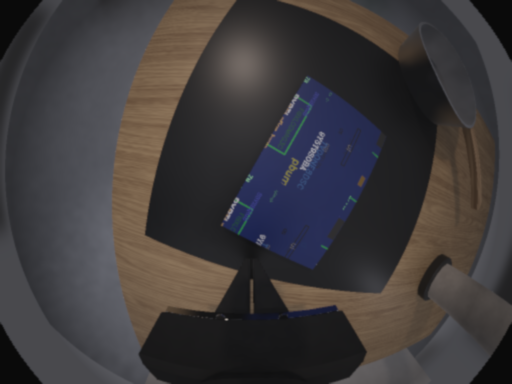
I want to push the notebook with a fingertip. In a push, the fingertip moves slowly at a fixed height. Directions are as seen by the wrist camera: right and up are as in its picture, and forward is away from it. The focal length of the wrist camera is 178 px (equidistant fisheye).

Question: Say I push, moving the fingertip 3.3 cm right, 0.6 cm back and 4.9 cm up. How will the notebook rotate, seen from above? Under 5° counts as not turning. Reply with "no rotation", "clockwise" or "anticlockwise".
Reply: no rotation
